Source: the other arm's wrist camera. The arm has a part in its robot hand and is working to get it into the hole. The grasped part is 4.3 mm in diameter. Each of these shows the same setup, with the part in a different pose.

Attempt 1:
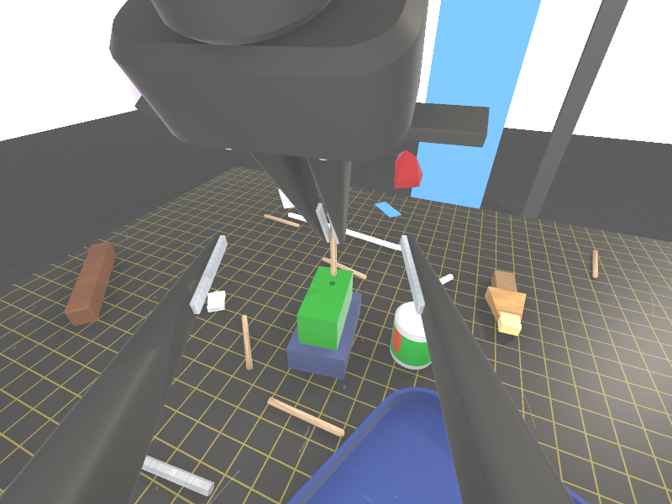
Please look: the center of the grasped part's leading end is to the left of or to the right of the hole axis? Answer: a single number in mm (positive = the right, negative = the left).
+1.1
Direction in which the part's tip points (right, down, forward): [0.00, 0.82, 0.57]

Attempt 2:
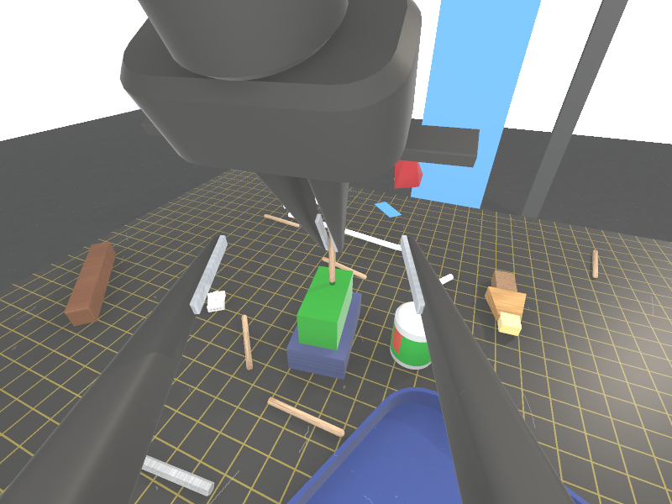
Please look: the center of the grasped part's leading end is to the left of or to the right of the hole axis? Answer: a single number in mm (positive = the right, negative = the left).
0.0
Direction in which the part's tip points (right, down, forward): [-0.01, 0.82, 0.58]

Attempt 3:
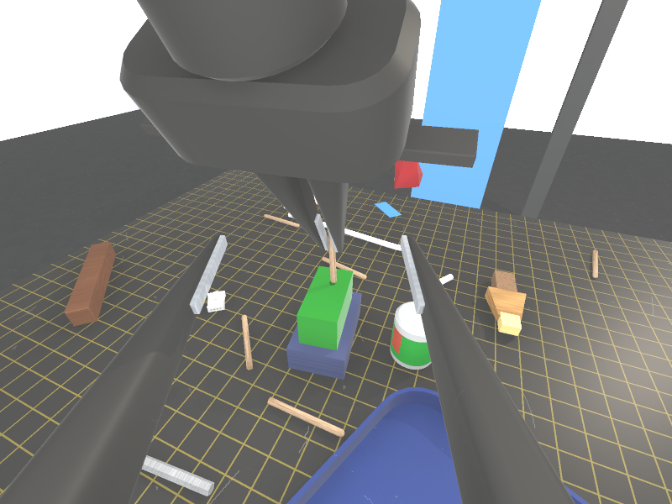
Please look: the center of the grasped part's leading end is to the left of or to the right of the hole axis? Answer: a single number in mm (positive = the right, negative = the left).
+1.1
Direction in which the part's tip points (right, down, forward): [0.03, 0.82, 0.56]
